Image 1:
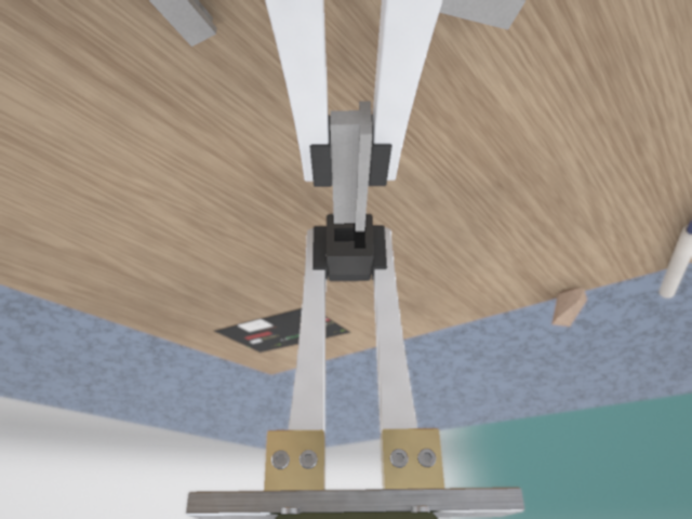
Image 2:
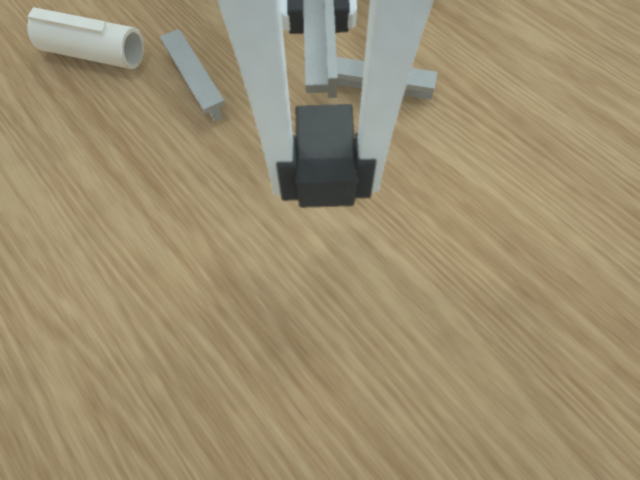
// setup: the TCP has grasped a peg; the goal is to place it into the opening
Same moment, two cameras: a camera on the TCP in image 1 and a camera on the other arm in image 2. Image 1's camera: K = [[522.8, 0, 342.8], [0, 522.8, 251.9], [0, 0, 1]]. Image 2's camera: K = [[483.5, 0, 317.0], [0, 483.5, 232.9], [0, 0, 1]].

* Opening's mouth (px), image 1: (349, 234)
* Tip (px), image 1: (349, 217)
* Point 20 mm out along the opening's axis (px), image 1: (350, 206)
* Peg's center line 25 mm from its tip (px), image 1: (349, 175)
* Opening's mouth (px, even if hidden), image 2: (323, 121)
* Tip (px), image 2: (321, 88)
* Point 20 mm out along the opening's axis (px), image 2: (321, 65)
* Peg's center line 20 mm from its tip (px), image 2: (319, 36)
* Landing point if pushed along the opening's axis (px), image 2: (322, 122)
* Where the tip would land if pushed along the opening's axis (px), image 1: (348, 233)
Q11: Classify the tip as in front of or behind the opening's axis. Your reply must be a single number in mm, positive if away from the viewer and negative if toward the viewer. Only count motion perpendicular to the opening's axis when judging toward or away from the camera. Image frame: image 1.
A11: 0.4
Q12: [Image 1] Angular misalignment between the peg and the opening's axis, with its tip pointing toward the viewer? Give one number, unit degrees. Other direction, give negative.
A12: 0
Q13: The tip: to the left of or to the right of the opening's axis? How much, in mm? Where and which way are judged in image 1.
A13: 0.4 mm left
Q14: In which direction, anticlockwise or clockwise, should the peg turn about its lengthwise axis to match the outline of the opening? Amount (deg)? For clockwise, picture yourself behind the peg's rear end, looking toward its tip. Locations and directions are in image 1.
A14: 0°
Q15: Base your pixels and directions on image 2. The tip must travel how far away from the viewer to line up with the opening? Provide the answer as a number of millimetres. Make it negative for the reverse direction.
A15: -0.4
